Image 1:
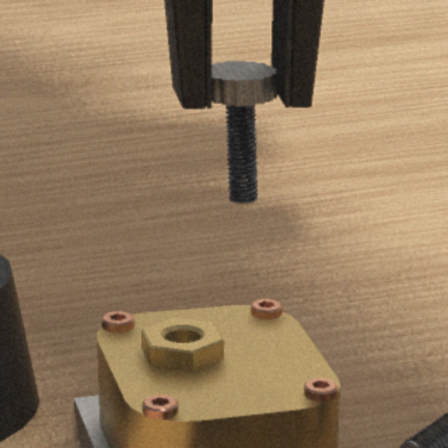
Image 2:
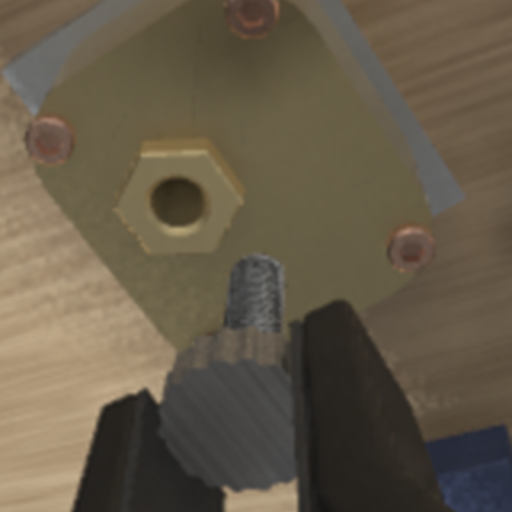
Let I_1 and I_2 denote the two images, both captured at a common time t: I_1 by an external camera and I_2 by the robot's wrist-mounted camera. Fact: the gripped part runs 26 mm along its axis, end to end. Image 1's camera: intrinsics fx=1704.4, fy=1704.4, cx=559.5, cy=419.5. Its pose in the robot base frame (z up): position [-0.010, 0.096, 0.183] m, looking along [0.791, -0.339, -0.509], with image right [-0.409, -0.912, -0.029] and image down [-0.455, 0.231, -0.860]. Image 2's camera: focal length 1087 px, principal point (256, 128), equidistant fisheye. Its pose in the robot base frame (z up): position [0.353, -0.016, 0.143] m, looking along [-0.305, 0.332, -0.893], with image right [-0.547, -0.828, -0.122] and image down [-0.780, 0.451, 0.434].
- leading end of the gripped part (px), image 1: (243, 199)
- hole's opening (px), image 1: (182, 333)
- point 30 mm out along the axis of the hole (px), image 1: (182, 196)
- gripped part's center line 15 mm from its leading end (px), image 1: (241, 127)
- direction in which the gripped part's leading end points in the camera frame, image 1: [-0.05, 0.89, 0.45]
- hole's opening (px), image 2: (177, 205)
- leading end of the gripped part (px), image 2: (258, 277)
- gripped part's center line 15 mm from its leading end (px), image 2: (249, 355)
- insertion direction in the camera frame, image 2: [0.01, -0.37, 0.93]
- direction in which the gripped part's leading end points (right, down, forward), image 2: [0.05, -0.36, 0.93]
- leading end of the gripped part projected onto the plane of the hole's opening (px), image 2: (259, 166)
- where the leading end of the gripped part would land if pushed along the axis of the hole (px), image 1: (241, 330)

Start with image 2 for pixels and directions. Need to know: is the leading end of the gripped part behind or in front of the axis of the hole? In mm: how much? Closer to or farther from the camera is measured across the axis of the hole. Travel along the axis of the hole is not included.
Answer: 6.6 mm in front

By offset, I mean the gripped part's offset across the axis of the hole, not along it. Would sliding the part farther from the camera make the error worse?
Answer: No

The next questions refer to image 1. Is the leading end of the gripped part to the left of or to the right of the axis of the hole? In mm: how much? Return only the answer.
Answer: 12.0 mm right
